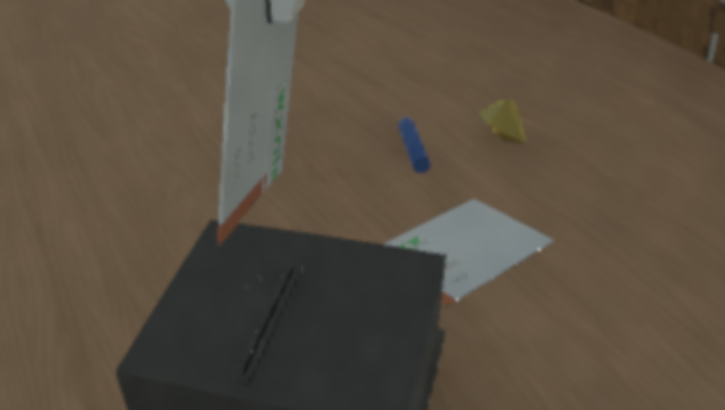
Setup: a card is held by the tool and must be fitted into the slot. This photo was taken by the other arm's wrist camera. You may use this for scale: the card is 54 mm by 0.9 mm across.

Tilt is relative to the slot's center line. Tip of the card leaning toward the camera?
Yes
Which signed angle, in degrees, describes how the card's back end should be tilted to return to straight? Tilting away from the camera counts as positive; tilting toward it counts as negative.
-7°
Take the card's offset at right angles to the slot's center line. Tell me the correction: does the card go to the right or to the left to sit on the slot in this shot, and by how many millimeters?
To the right, 2.0 millimeters
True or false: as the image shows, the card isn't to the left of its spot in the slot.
False
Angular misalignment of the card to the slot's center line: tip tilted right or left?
Left
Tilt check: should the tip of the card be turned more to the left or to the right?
right
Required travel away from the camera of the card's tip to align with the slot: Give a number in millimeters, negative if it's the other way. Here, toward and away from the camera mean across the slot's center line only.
-1.0
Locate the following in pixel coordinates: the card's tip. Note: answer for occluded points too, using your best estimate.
[252, 203]
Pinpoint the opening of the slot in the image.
[270, 316]
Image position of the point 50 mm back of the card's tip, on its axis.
[265, 42]
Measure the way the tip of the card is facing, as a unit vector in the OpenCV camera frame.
[-0.09, 0.77, 0.63]
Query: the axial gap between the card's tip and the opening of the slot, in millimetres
45.7 mm
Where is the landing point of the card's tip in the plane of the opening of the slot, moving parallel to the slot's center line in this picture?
[264, 315]
